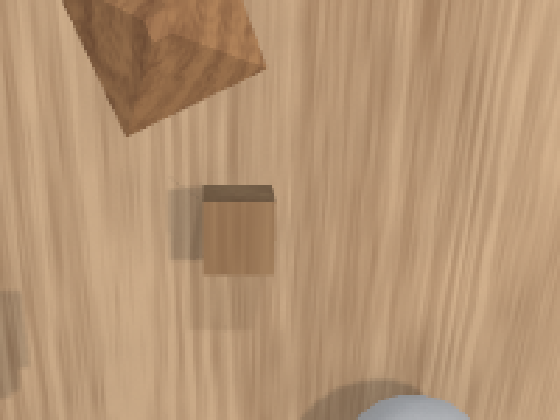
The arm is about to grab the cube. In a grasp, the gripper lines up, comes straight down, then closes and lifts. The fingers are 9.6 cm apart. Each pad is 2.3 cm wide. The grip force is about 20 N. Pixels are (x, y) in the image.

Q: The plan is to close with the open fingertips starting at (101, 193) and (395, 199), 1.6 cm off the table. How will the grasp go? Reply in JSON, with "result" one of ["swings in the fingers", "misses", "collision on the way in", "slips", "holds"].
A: {"result": "holds"}
